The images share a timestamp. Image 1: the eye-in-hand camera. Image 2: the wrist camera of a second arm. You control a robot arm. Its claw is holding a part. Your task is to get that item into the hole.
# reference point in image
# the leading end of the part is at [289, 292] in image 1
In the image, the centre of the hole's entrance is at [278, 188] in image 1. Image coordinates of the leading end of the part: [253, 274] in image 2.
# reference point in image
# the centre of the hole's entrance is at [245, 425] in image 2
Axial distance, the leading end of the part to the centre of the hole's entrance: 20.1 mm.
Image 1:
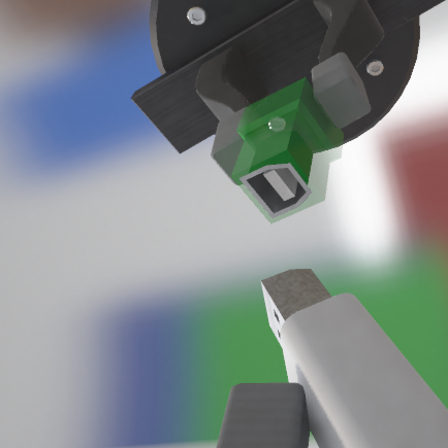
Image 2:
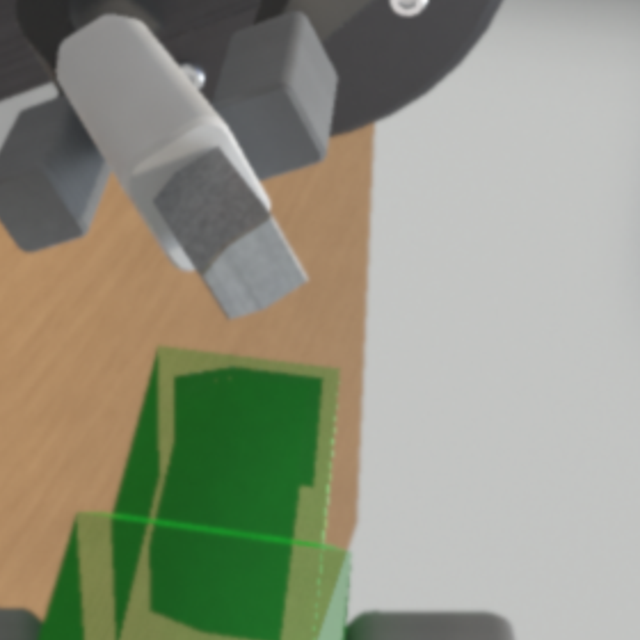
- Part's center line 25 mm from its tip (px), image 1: [371, 419]
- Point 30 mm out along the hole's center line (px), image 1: [242, 333]
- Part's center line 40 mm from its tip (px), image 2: [108, 67]
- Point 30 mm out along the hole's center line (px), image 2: [294, 152]
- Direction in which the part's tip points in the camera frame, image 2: [0.35, 0.41, -0.84]
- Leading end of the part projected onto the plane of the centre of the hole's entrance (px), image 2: [213, 475]
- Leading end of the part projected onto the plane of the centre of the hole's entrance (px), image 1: [304, 204]

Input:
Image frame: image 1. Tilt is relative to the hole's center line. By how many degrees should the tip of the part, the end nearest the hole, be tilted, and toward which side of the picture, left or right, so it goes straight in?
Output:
26° to the right

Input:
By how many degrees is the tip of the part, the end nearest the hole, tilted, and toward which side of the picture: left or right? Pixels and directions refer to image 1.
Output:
26° to the left

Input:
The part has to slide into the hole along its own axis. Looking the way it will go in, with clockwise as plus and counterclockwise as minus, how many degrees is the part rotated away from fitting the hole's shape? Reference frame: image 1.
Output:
+26°

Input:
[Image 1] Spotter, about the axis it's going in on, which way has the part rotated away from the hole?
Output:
Clockwise

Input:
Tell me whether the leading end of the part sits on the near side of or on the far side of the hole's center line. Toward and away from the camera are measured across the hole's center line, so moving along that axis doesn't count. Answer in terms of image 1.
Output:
Far side

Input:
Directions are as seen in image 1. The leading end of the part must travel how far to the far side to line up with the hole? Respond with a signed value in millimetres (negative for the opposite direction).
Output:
-2.4

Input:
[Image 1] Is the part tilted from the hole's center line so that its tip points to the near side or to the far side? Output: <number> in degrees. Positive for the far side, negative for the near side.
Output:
17

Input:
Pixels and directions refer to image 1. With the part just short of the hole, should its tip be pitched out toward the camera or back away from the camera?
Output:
Out toward the camera
